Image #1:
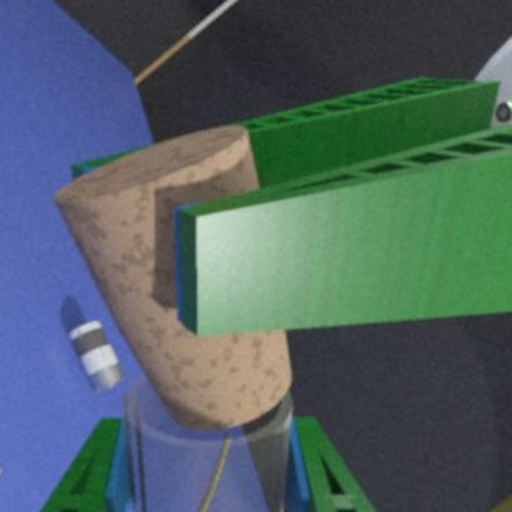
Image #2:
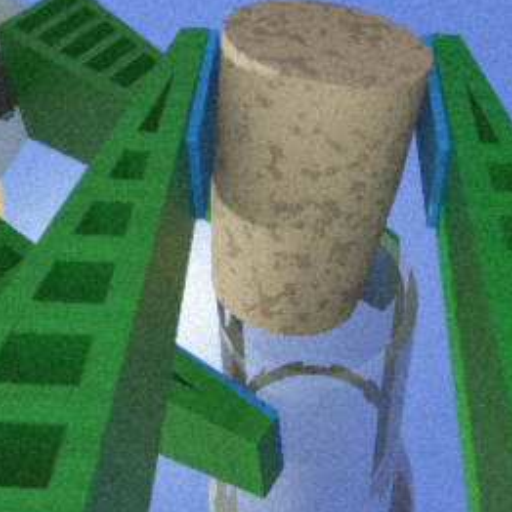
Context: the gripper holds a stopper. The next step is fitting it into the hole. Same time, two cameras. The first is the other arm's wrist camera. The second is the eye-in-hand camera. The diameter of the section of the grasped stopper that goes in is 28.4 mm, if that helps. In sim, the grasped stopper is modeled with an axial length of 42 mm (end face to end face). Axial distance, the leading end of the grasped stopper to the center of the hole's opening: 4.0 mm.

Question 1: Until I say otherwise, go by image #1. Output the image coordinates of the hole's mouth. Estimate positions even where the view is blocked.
(207, 397)

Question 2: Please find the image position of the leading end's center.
(227, 389)

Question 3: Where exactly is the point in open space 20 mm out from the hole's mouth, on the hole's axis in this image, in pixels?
(207, 301)

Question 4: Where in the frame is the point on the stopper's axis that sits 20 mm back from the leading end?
(194, 293)

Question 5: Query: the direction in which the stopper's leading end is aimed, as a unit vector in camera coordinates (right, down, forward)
[0.30, 0.81, 0.51]

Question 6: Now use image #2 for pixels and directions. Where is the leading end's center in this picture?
(285, 279)

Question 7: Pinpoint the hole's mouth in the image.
(316, 288)

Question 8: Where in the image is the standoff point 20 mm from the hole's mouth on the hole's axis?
(319, 205)

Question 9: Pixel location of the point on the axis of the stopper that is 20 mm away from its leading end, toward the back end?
(304, 170)

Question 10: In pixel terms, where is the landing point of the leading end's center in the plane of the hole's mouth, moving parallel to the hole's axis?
(285, 294)

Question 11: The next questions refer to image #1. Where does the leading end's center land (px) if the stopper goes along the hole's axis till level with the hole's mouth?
(227, 407)

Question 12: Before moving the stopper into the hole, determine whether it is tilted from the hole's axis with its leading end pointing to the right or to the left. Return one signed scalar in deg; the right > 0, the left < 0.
17

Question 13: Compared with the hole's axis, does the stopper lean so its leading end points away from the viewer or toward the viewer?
Away

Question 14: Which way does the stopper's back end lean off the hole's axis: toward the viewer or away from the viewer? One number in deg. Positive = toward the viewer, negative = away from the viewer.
2

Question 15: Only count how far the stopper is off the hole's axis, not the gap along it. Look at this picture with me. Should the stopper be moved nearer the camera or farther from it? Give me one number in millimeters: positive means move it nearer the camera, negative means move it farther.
-3.5 mm
